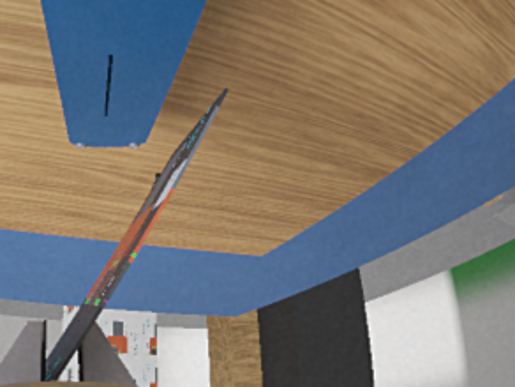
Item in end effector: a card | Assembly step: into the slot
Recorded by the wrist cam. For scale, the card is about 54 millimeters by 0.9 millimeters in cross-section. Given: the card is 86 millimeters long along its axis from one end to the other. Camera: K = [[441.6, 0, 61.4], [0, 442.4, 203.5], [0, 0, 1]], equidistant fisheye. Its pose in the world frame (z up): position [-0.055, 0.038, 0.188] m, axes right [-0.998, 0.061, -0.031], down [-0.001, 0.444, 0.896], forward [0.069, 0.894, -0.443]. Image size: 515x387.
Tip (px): (196, 126)
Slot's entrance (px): (108, 90)
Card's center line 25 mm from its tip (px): (158, 192)
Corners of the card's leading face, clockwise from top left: (224, 89), (227, 91), (175, 153), (173, 152)
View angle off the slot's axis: 68.0 deg
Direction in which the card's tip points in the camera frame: [0.54, -0.82, 0.19]
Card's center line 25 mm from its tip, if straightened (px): (199, 207)
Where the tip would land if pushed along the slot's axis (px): (192, 79)

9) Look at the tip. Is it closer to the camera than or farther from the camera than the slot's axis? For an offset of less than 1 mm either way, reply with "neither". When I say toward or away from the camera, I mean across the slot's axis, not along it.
Closer

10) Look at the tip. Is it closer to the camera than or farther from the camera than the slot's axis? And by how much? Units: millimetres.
6.9 mm closer

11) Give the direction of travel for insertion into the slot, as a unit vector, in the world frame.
[0.00, -0.33, -0.95]

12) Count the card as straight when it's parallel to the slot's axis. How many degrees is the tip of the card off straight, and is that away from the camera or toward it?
12.6°, away from the camera

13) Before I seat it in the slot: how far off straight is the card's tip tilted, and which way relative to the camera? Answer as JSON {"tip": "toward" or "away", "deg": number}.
{"tip": "away", "deg": 12.6}

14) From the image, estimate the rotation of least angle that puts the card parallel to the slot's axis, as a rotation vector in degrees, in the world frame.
[-7, -30, 10]

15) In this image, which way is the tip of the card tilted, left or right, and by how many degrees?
Right, 30.0 degrees

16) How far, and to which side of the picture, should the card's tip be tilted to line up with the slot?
30.0° to the left

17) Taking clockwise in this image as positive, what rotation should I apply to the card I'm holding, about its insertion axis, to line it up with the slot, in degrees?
-3.9°

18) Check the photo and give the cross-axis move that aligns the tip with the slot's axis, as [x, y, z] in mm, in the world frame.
[26.8, 10.2, -3.5]
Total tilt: 32.3 deg
